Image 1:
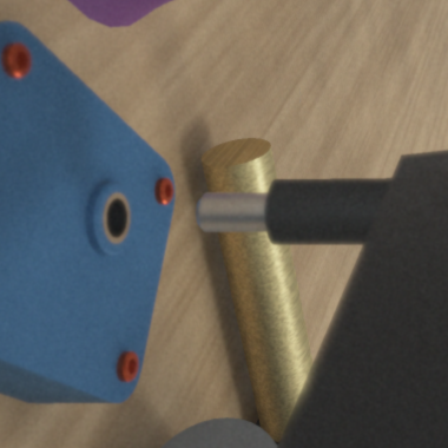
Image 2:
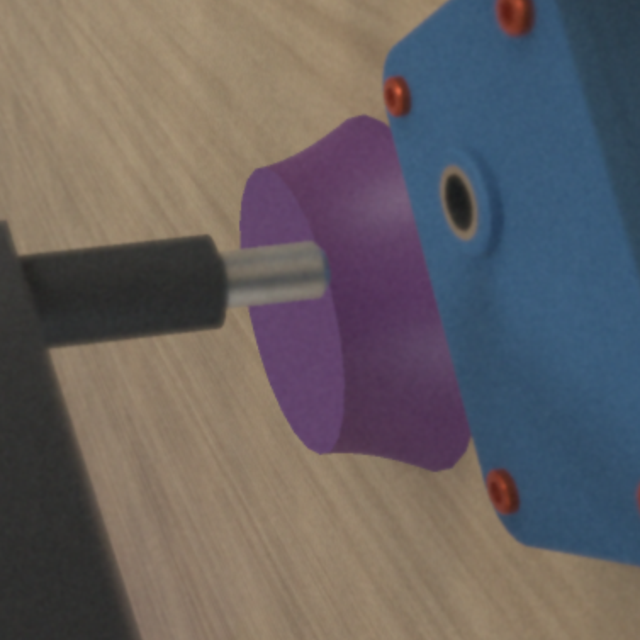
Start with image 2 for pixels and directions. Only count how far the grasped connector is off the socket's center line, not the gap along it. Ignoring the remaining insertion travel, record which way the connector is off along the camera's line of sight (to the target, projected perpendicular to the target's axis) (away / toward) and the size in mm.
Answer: Toward, 2 mm

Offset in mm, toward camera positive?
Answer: 2 mm

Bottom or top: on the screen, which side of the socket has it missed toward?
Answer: bottom

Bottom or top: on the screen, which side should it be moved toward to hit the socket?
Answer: top

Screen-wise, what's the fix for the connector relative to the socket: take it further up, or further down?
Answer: Take it further up on the screen.

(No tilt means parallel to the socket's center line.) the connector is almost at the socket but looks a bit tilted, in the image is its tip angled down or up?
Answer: its tip is angled down.

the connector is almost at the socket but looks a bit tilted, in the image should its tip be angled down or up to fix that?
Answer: its tip should be angled up.

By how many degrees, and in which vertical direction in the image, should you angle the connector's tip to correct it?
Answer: 3° up
